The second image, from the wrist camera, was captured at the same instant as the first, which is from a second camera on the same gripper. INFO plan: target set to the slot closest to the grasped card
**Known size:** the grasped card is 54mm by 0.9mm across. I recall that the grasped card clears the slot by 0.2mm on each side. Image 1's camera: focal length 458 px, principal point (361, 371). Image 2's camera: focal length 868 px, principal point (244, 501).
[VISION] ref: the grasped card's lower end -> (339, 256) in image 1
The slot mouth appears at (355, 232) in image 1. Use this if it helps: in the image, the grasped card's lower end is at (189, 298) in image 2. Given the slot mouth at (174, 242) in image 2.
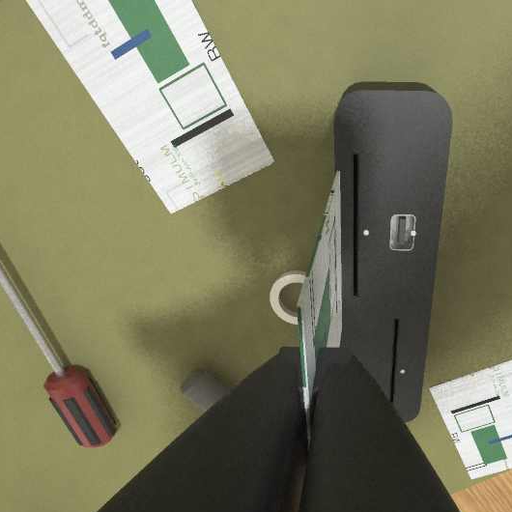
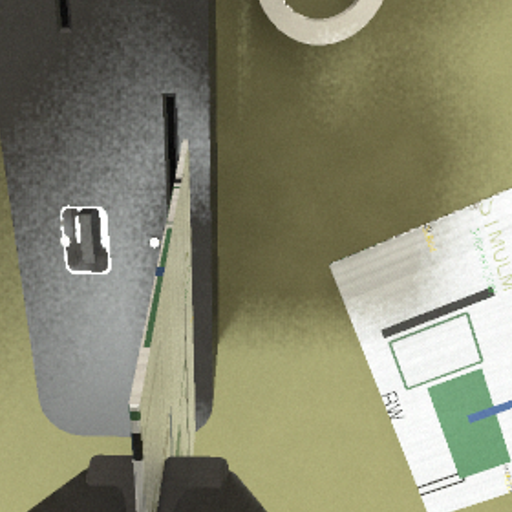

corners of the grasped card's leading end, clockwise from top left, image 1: (337, 175), (340, 175), (342, 322), (339, 322)
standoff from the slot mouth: 26.3 mm
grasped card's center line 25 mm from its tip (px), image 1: (334, 289)
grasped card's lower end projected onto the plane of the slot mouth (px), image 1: (343, 229)
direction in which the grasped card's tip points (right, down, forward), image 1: [0.03, -0.59, 0.81]
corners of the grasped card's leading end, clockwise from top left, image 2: (183, 148), (188, 148), (195, 421), (190, 421)
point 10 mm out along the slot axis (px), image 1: (354, 241)
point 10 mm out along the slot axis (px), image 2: (170, 260)
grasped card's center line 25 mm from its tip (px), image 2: (182, 362)

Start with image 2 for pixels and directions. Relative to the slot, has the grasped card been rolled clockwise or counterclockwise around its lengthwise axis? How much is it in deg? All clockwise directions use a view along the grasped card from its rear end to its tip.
0.2° clockwise
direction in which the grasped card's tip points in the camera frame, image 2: [-0.01, -0.59, 0.81]
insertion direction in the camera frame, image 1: [0.01, -0.59, 0.81]
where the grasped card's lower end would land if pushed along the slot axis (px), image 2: (197, 246)

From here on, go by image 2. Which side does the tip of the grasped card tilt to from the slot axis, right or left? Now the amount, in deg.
1.0° left

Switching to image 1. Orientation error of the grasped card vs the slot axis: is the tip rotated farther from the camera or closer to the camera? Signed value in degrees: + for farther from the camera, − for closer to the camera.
-0.2
